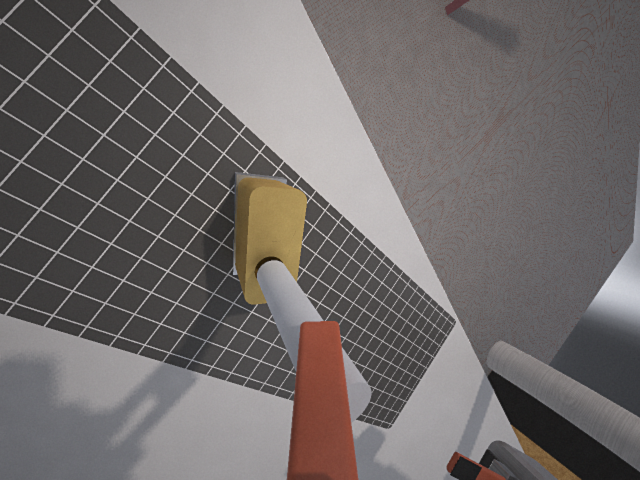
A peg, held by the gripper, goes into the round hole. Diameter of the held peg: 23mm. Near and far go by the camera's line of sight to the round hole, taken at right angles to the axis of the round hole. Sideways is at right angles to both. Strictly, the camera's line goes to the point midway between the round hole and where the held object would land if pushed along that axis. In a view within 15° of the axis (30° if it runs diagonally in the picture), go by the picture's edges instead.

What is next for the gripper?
It's lined up and straight, so slide it straight in.
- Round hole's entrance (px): x=269, y=270
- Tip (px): x=272, y=274
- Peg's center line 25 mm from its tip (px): x=281, y=291
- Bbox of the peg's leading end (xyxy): [256, 260, 286, 287]
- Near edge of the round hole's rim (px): x=263, y=258
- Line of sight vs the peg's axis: 31.5 degrees
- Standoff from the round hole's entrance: 7.4 mm
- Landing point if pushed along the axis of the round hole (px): x=269, y=270
